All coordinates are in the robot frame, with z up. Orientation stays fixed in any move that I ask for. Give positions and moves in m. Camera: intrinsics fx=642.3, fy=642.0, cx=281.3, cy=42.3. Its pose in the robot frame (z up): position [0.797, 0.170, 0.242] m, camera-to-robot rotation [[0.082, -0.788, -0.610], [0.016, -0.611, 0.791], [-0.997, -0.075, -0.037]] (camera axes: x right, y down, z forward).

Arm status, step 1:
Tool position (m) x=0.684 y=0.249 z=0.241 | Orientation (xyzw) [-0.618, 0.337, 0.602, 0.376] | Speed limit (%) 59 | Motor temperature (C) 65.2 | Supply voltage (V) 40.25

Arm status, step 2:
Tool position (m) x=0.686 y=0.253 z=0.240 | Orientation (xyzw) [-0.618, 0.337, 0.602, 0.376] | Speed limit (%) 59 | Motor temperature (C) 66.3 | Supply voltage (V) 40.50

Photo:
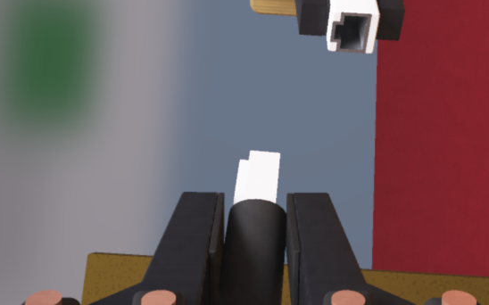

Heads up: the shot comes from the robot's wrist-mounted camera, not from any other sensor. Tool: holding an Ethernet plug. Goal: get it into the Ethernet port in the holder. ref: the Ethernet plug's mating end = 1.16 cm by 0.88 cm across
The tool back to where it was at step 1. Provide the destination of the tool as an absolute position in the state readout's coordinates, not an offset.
x=0.684 y=0.249 z=0.241
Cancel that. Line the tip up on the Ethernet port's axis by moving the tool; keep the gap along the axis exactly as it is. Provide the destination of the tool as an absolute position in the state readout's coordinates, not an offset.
x=0.689 y=0.253 z=0.215
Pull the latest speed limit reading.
59%
